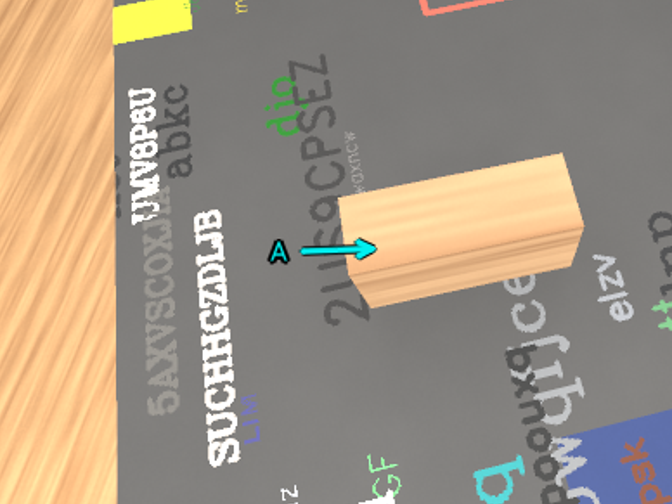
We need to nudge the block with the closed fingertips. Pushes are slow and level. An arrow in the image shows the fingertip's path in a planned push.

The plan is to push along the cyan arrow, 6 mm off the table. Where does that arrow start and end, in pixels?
From [303, 251] to [372, 248]

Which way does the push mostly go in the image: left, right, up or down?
right

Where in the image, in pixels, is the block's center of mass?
[462, 234]

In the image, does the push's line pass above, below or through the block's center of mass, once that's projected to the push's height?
Through it

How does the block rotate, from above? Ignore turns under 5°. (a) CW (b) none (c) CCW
b
